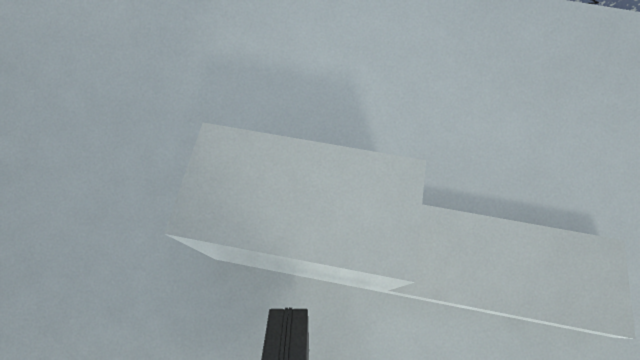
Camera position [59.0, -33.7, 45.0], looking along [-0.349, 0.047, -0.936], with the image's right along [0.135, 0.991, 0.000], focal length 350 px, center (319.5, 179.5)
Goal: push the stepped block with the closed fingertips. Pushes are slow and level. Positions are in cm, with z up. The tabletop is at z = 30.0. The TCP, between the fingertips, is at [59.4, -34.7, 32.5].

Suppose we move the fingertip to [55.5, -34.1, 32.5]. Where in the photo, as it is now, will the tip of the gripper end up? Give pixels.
[294, 213]

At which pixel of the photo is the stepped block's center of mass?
[349, 229]

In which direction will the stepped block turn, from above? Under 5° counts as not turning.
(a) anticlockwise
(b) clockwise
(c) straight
b
